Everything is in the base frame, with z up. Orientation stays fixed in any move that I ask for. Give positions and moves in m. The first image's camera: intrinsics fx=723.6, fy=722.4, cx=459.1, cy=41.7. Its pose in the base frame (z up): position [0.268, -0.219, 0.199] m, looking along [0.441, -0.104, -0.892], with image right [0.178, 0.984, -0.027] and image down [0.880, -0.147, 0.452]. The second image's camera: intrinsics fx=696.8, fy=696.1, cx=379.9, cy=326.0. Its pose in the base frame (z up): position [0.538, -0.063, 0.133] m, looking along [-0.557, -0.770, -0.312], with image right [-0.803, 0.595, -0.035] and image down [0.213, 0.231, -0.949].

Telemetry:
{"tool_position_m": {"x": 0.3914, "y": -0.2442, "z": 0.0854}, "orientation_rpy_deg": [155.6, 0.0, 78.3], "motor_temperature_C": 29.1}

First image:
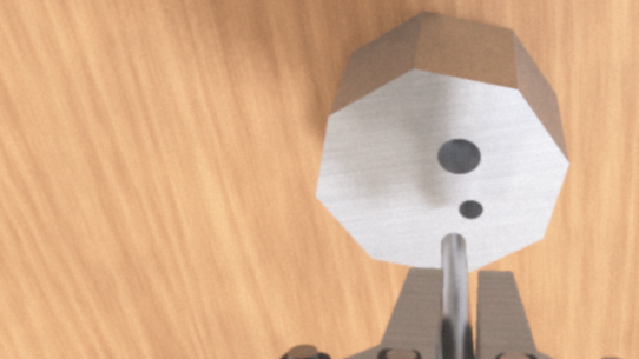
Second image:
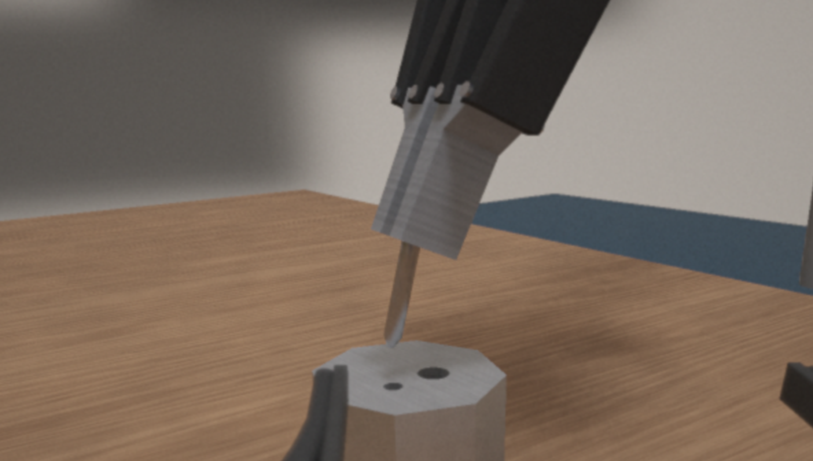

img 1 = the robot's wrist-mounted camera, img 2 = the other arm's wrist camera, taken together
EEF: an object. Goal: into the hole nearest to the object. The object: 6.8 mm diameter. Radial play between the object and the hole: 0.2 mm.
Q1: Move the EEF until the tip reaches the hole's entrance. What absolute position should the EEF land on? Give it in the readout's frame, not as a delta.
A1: {"x": 0.3940, "y": -0.2400, "z": 0.0723}
